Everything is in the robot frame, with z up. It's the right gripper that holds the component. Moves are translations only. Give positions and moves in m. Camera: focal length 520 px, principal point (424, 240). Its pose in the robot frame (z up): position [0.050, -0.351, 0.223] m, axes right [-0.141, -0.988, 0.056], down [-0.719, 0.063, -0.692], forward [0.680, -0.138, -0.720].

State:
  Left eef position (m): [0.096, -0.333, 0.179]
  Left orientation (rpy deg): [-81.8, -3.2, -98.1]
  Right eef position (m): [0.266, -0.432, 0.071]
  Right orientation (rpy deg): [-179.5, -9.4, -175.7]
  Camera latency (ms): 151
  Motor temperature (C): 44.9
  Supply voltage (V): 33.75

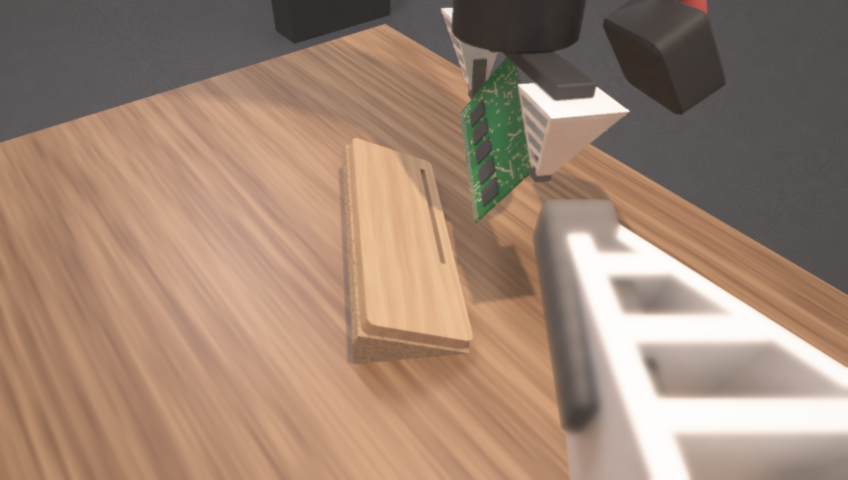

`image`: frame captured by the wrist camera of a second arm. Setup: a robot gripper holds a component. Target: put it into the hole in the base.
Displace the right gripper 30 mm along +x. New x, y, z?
[0.296, -0.432, 0.071]

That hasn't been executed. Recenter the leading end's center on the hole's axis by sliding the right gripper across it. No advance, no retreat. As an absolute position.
[0.266, -0.430, 0.072]
